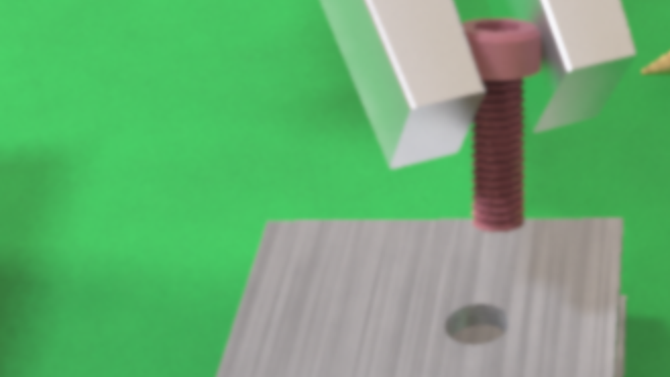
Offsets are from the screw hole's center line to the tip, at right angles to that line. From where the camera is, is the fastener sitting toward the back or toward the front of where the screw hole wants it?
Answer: front

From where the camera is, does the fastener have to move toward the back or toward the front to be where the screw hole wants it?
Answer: back

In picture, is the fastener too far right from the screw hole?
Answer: Yes

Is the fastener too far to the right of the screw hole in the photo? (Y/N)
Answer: Y

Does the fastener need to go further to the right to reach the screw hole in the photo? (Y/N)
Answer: N

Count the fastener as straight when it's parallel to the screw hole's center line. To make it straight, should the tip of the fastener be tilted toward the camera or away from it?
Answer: The tip should be tilted 17° away from the camera.

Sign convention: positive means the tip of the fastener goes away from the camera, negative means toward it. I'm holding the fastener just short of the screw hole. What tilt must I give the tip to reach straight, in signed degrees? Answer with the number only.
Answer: 17

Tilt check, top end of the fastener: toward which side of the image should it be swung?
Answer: Left

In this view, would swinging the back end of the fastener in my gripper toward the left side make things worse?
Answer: No

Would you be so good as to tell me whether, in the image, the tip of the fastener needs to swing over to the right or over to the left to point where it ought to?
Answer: It needs to swing 5° over to the right.
